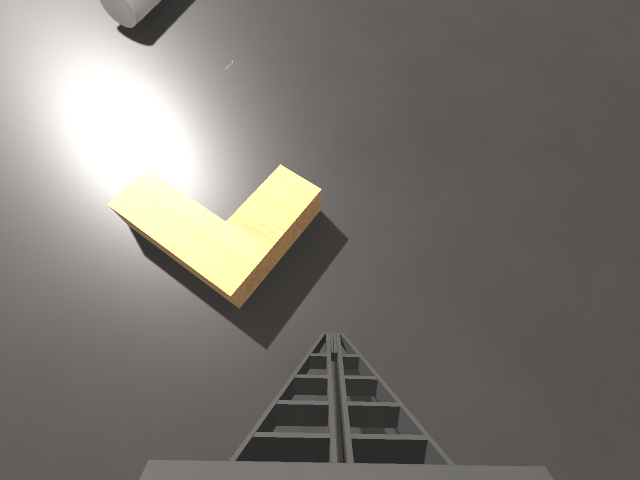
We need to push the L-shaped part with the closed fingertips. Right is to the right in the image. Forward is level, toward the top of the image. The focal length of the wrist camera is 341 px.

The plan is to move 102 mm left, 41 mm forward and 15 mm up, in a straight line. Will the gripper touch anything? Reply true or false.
true
